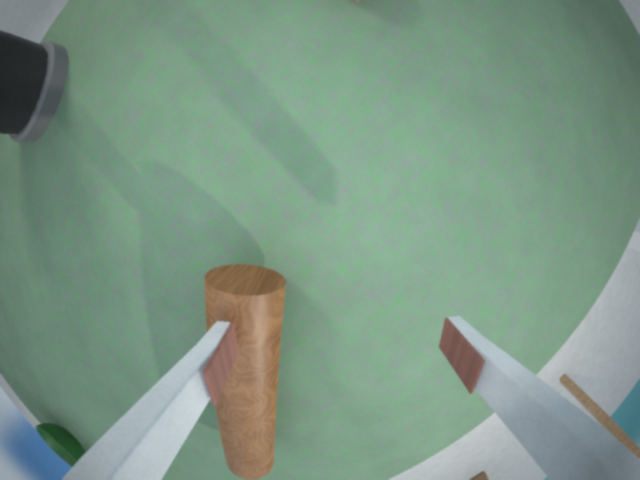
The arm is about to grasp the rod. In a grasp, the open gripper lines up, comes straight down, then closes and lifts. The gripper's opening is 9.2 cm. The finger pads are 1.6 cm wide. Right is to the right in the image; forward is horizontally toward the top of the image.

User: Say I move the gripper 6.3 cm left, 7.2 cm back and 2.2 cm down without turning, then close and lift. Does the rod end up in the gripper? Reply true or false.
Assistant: true
